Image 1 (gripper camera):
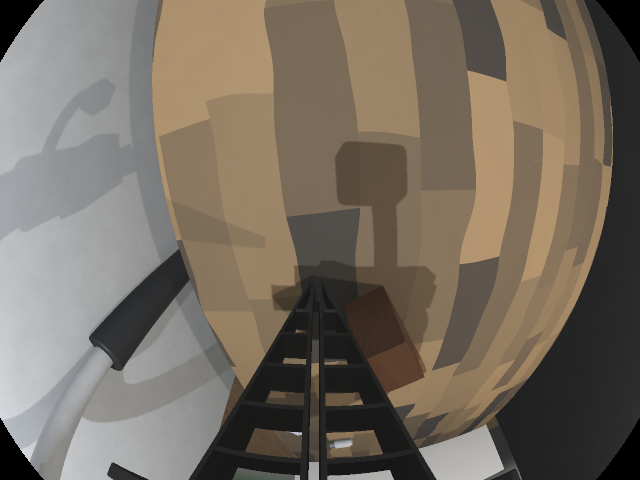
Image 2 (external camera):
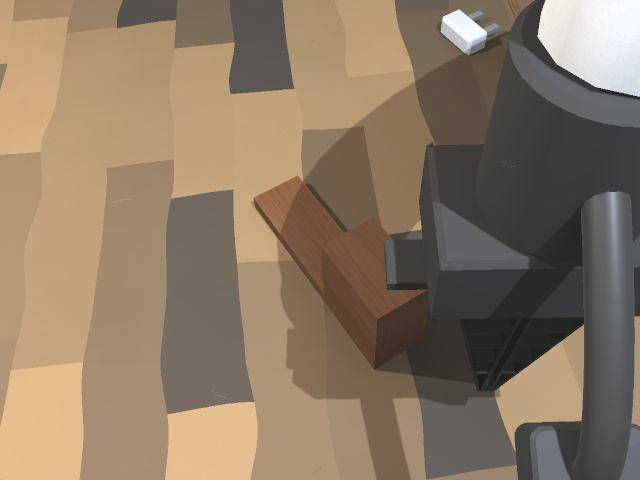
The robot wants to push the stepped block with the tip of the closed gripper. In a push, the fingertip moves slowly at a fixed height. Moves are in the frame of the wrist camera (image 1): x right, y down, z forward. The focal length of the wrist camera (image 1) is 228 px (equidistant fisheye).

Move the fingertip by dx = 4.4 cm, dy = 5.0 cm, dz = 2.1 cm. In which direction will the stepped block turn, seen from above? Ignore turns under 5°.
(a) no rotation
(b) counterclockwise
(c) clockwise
a

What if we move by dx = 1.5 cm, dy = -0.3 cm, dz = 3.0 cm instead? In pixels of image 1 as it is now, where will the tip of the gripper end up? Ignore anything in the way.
(337, 276)

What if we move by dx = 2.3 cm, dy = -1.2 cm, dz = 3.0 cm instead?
(347, 263)

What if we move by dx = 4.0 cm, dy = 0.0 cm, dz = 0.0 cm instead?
(378, 286)
